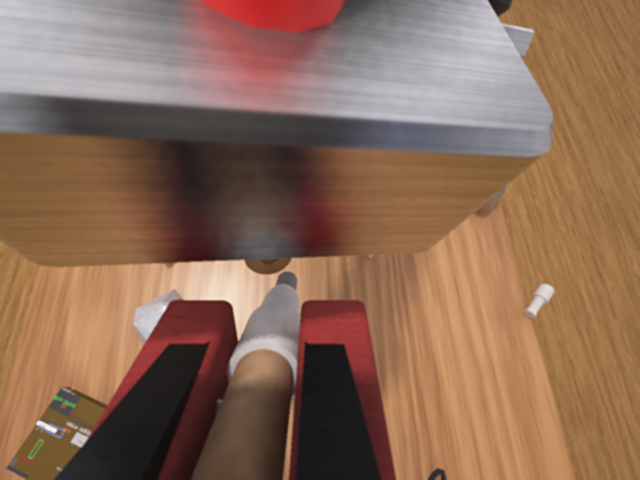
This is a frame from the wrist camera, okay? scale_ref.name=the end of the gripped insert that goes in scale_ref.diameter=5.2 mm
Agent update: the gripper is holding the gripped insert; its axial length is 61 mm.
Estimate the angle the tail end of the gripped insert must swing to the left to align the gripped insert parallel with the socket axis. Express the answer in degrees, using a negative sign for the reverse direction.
-10

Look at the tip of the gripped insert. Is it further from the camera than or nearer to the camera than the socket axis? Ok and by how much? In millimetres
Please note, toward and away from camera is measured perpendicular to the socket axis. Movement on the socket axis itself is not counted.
2.0 mm further

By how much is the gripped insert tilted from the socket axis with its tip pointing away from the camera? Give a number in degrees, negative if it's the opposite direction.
20

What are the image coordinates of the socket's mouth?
(268, 255)

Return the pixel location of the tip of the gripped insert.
(287, 280)

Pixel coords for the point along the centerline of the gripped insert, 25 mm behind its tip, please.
(276, 326)

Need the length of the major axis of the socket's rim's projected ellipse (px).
21

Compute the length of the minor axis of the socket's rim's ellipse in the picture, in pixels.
17

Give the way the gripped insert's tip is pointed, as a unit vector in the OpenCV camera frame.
[-0.01, -0.22, 0.98]

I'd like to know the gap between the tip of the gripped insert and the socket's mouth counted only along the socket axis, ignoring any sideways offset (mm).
10.6

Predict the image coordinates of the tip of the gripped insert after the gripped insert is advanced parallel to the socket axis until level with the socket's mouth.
(281, 258)

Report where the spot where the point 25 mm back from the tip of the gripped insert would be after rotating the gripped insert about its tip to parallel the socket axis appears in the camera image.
(309, 357)

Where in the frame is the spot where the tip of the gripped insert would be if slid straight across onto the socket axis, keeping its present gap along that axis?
(273, 277)
